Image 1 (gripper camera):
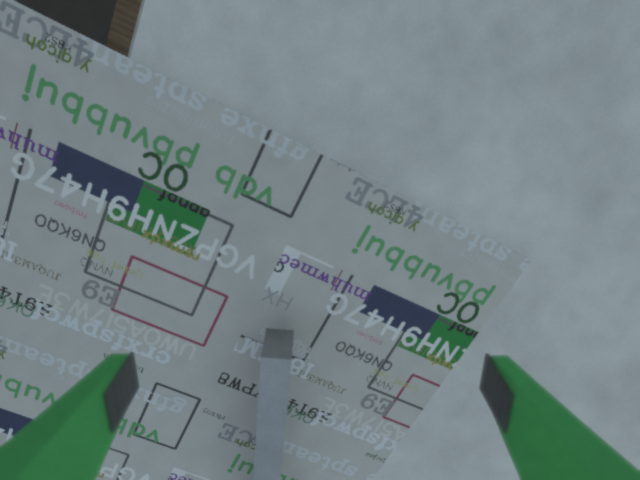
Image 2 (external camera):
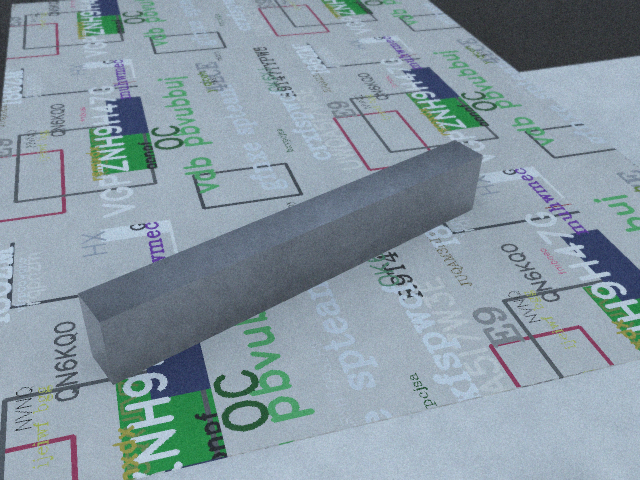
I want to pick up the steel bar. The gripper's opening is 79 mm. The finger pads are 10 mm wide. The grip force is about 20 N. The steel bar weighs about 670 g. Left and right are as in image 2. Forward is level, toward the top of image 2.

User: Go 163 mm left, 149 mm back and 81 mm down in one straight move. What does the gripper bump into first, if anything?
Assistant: Nothing
